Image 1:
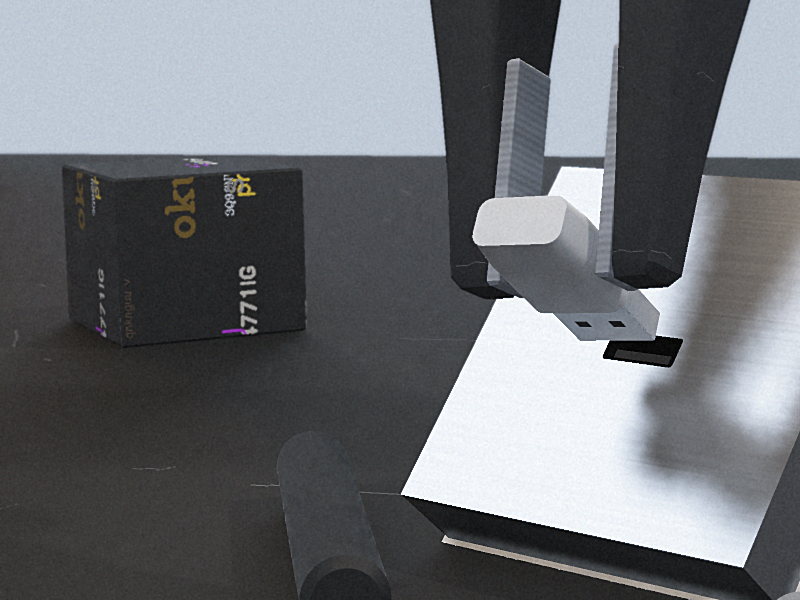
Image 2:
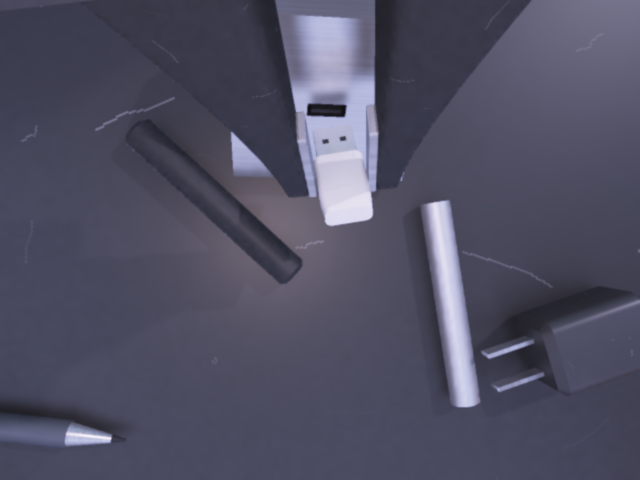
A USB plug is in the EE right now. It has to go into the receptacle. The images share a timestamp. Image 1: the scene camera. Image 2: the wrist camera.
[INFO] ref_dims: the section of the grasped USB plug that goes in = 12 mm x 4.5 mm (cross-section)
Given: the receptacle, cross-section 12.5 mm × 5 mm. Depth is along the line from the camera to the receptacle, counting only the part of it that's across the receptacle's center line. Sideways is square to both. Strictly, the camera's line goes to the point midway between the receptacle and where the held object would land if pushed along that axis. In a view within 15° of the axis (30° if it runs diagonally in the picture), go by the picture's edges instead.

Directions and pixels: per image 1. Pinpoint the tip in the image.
[619, 327]
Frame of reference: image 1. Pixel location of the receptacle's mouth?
[642, 348]
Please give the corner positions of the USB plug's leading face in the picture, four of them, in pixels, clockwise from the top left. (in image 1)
[585, 313], [661, 312], [655, 341], [579, 341]
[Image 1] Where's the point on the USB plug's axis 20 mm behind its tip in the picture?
[559, 263]
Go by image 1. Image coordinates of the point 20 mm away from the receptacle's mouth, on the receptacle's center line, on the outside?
[577, 272]
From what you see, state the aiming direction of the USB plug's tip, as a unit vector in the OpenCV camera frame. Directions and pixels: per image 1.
[0.49, 0.44, 0.75]
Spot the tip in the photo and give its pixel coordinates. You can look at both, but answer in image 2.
[332, 131]
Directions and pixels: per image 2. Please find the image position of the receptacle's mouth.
[326, 110]
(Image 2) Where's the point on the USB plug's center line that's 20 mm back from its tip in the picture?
[342, 181]
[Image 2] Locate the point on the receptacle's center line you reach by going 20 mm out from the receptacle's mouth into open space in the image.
[329, 152]
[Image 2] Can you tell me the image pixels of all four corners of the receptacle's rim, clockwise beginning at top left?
[307, 103], [347, 104], [345, 117], [306, 116]
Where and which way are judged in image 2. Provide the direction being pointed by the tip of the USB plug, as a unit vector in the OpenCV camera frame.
[-0.13, -0.83, 0.54]
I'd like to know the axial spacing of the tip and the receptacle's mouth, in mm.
8.4
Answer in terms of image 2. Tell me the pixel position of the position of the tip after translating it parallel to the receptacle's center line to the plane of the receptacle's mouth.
[330, 114]
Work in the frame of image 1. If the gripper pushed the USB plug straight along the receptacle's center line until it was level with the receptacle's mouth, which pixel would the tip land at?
[646, 358]
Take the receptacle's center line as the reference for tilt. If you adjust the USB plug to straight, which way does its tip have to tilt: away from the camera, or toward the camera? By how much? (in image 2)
Away from the camera, 7 degrees
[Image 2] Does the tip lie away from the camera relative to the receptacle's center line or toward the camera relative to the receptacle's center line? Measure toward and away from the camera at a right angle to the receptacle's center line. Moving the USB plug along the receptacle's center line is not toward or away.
Away
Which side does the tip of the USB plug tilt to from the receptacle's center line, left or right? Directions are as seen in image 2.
Left
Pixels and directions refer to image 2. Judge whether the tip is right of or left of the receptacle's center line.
Right
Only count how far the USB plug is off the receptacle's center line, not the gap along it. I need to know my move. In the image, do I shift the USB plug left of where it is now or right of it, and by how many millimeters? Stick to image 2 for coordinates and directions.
Left of it, 1.1 mm
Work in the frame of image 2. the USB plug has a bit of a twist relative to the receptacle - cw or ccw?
ccw
